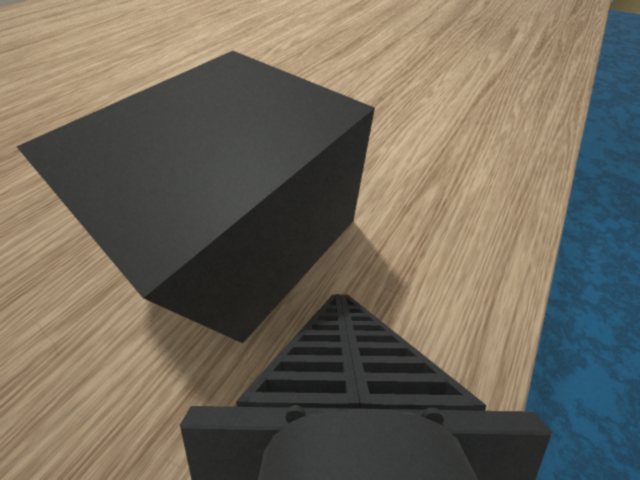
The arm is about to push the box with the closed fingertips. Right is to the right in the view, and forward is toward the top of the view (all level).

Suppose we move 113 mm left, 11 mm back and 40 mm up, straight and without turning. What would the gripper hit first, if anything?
The box

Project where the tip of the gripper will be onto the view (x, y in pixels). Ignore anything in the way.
[98, 296]
